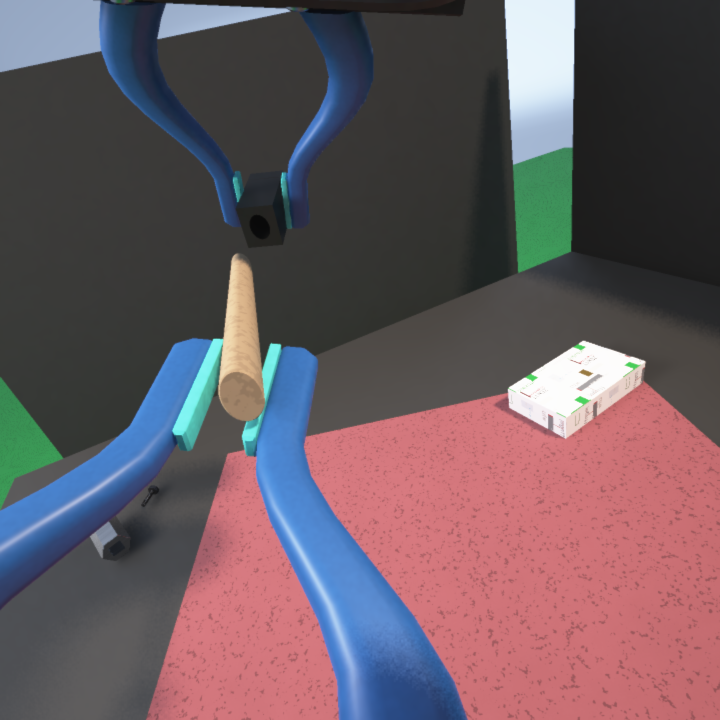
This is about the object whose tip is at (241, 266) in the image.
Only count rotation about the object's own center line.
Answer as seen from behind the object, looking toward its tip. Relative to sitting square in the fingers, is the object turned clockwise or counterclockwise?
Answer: counterclockwise
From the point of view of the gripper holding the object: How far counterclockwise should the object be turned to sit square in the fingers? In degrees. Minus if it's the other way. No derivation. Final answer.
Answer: -19.8
